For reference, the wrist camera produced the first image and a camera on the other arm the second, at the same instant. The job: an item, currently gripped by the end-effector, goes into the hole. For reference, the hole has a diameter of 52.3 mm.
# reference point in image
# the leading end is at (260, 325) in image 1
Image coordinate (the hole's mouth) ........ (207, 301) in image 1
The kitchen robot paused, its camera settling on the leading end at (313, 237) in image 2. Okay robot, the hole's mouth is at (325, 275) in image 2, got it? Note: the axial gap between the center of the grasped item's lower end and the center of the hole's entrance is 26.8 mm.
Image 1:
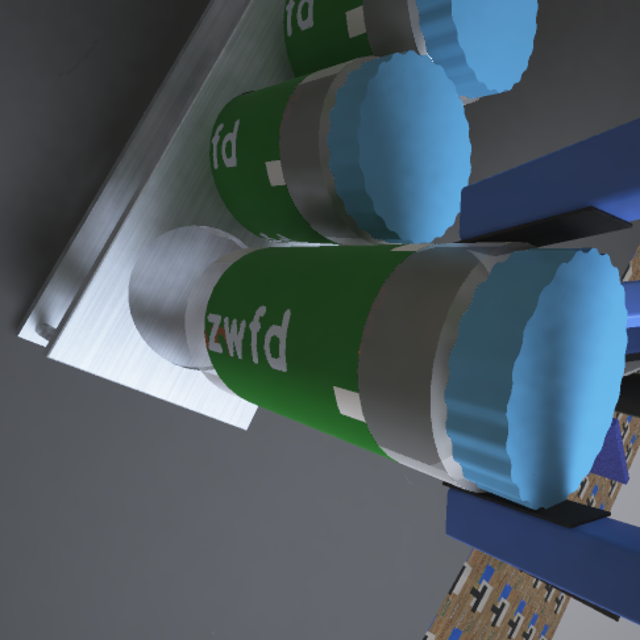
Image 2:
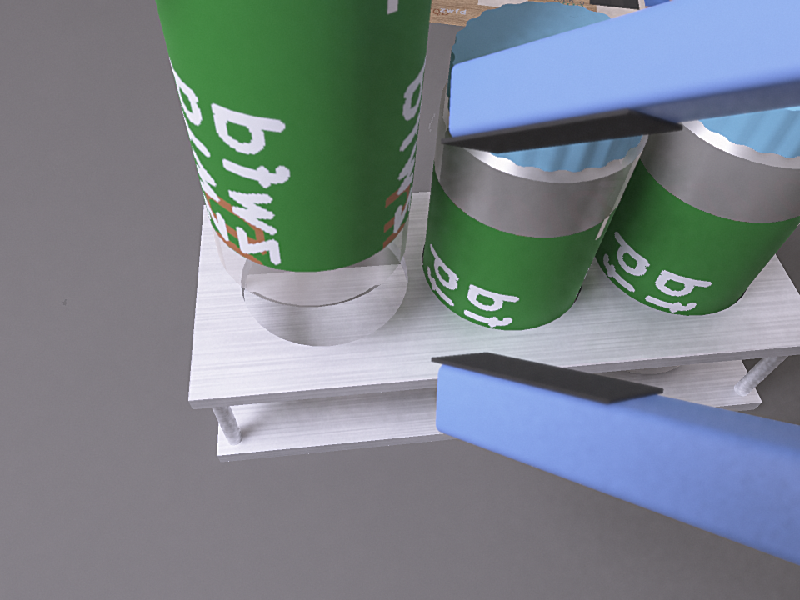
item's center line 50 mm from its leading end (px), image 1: (353, 343)
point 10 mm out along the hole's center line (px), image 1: (220, 304)
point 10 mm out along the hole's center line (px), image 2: (323, 255)
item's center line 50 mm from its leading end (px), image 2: (302, 73)
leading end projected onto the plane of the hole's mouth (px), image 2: (319, 294)
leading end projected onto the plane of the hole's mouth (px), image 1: (222, 315)
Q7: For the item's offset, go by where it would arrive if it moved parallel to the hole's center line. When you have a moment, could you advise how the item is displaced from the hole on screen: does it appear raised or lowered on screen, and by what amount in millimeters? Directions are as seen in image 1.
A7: Lowered, 4 mm
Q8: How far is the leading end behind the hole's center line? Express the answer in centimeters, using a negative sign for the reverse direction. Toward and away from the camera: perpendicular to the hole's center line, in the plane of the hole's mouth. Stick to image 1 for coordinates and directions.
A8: 0.6
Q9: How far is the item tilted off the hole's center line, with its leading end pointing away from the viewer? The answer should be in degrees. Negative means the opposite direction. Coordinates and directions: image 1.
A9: 2
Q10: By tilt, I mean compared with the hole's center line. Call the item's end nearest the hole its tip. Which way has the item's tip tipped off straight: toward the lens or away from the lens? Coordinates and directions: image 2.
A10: Toward the lens, by 2°.
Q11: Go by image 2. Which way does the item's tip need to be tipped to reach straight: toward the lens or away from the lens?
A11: Away from the lens, by 2°.
